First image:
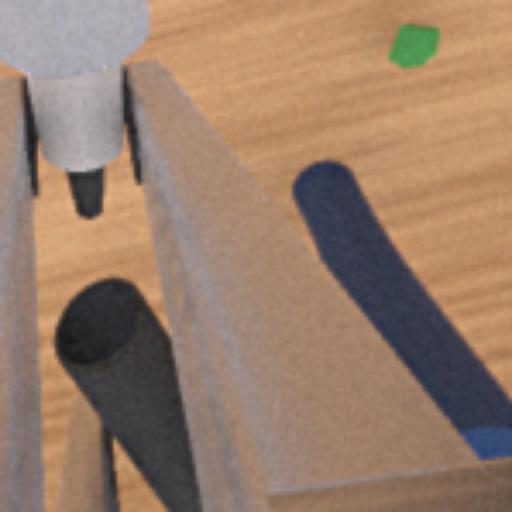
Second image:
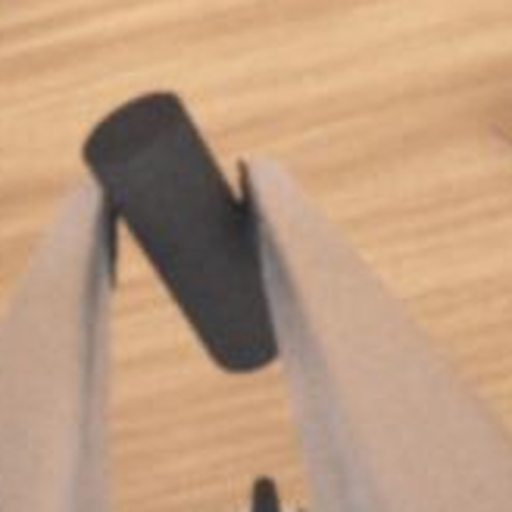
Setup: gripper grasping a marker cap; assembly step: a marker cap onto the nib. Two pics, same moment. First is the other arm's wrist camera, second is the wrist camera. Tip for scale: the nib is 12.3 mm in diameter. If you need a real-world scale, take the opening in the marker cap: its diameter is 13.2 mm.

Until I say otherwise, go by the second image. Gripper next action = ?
Swing the marker cap's tail end 22 deg to the right and 2 deg further from the camera, pivoting on its leading end. Shift the marker cap 5 mm nearer to the camera. Then push it straight on.
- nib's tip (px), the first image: (89, 209)
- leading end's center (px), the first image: (97, 322)
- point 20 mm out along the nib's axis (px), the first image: (102, 324)
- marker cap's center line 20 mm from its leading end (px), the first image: (155, 406)
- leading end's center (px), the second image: (254, 329)
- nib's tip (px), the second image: (264, 487)
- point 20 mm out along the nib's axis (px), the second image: (257, 387)
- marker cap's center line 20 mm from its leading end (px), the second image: (194, 231)
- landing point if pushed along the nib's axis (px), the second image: (262, 454)
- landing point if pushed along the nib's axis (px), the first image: (81, 181)
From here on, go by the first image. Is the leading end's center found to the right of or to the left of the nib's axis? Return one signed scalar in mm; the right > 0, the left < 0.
-1
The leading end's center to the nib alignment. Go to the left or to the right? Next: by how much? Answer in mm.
right, 1 mm
